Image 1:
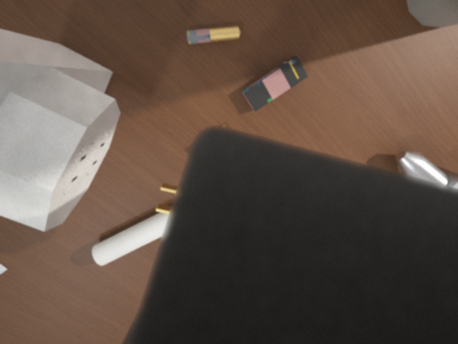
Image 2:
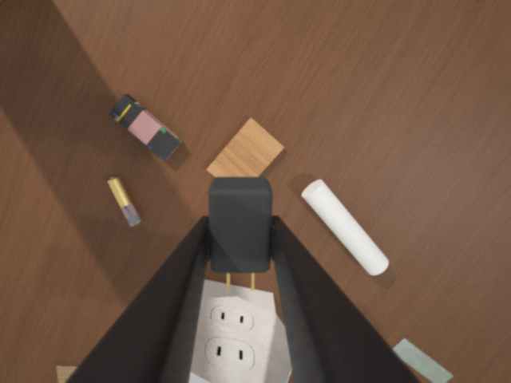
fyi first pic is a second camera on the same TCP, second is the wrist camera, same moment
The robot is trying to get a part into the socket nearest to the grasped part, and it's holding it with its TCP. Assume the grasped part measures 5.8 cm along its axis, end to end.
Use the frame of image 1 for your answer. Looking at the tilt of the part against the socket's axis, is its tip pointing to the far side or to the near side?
Far side
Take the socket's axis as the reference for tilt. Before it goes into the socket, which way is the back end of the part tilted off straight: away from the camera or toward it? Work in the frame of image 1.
The back end is tilted 8° toward the camera.
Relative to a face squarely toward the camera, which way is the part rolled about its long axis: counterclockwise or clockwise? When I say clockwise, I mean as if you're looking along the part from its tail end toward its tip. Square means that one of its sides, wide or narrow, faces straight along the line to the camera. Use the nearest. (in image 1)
Counterclockwise
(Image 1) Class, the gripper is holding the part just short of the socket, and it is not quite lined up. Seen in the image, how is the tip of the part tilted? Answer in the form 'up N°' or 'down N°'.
down 11°
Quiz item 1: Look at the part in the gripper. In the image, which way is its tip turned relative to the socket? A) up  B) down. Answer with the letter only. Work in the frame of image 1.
B
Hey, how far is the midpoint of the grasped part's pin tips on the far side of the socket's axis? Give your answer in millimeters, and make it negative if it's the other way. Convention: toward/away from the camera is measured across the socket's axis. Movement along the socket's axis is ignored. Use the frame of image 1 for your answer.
-3
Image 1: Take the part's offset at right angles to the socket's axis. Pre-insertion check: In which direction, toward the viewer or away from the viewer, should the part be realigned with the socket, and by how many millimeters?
Away from the viewer, 3 mm
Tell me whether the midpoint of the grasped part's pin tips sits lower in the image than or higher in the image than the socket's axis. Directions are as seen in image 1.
Higher
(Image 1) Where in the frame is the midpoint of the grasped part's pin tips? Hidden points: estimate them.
(158, 196)
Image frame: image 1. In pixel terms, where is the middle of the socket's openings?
(78, 168)
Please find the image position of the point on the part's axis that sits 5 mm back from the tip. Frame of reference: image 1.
(168, 198)
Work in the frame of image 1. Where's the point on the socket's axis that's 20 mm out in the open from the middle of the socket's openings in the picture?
(116, 184)
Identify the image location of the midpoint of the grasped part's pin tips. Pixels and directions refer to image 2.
(240, 287)
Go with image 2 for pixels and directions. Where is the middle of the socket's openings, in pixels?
(230, 352)
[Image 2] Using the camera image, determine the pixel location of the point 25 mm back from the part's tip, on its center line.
(240, 245)
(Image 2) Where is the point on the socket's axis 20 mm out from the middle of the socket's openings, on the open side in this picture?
(237, 323)
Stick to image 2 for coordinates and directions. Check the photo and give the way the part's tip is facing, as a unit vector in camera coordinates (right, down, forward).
[-0.01, 0.95, 0.31]
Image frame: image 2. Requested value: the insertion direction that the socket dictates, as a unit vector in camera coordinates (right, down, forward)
[-0.24, 0.94, 0.25]
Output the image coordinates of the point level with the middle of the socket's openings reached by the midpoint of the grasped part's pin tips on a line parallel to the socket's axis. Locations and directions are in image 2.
(223, 353)
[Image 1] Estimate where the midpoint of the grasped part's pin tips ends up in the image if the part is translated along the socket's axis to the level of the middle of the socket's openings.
(80, 162)
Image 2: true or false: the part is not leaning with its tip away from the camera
false
